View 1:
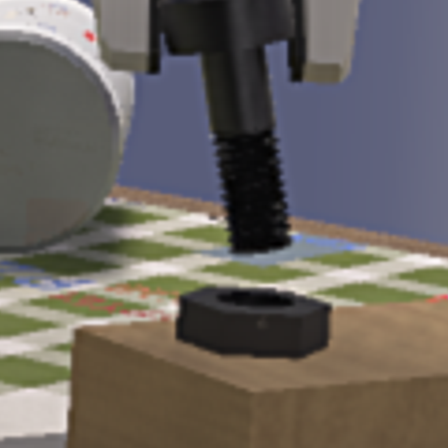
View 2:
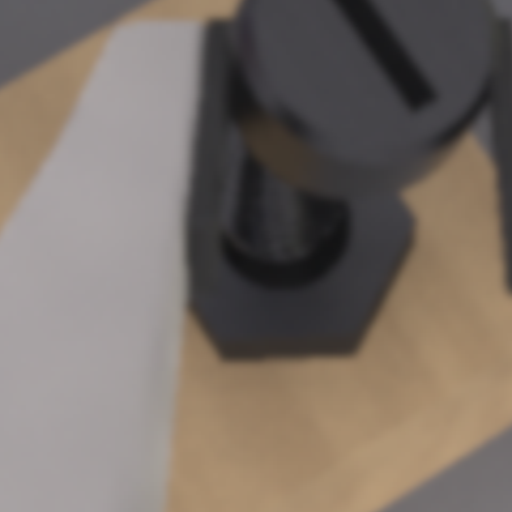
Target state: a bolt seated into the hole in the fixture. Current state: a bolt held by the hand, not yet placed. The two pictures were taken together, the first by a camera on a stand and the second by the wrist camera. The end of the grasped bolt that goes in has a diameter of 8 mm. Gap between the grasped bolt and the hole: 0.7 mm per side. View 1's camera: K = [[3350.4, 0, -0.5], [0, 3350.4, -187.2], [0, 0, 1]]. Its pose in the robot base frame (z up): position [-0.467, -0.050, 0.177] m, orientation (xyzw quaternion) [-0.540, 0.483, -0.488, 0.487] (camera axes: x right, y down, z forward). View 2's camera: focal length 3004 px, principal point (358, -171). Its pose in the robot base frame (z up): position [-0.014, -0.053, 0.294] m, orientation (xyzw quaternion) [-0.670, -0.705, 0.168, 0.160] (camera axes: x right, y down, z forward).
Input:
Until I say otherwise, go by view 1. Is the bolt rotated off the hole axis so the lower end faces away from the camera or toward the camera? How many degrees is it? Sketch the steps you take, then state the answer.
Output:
If it were straight, the bolt would be seen about 80° from end-on
It's seen about 81° from end-on
Its top leans 81 - 80 = 1° away from the camera, so its lower end points toward the camera
Answer: 1 degree toward

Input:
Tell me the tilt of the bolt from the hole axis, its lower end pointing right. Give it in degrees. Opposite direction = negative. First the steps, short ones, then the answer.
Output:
Lower end at (261, 248)
20 mm back along its center line: (236, 78)
If it were straight, that would be at (271, 77)
The difference has a component of 35.5 px left
At about 8.67 px/mm, that's 35.5 / 8.67 = 4.1 mm
Its top leans asin(4.1 / 20) = 12° that way, so its lower end points right
Answer: +12

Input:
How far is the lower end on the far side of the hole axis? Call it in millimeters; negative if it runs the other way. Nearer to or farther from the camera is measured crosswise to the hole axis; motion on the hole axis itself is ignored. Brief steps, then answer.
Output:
View 1: lower end at (261, 248), hole at (254, 299)
View 2: lower end at (274, 203), hole at (283, 224)
Let g be the gap along the axis, d the offset away from view 1's camera, and s the offset to the right in view 1
s ≈ 0.4 mm
In view 1 it looks 5.9 mm out along the axis: 0.98 g + 0.19 d = 5.9
In view 2 it looks 1.4 mm out along the axis: 0.33 g - 0.93 d + 0.15 s = 1.4
Solving: g = 5.9 mm, d = 0.7 mm
Answer: +0.7
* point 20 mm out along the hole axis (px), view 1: (265, 128)
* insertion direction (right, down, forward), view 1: [-0.06, 1.00, 0.05]
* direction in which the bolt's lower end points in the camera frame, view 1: [0.15, 0.99, 0.03]
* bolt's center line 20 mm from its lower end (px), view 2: (335, 98)
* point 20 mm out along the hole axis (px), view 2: (275, 114)
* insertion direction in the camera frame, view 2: [0.00, 0.45, 0.89]
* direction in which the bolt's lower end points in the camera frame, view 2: [-0.20, 0.42, 0.88]
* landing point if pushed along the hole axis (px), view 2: (276, 233)
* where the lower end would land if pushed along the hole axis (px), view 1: (258, 299)
